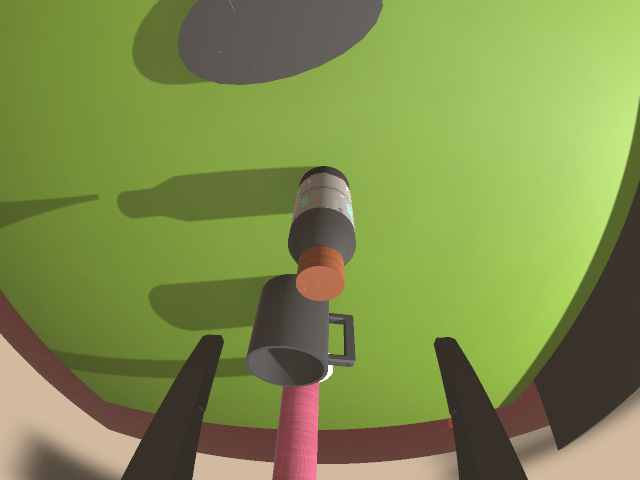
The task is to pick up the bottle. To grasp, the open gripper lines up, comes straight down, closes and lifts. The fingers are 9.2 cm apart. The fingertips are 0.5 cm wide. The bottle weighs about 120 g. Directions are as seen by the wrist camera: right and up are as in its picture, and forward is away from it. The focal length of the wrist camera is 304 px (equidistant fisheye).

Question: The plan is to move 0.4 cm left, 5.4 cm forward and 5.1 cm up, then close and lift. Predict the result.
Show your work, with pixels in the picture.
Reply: Open fingertips: (242, 226) and (398, 227)
Their height above the table: 9.9 cm
Way in: clear.
Between the pads: nothing. They close 0.8 cm to the side of it.
Answer: The fingers miss it, and close on air.
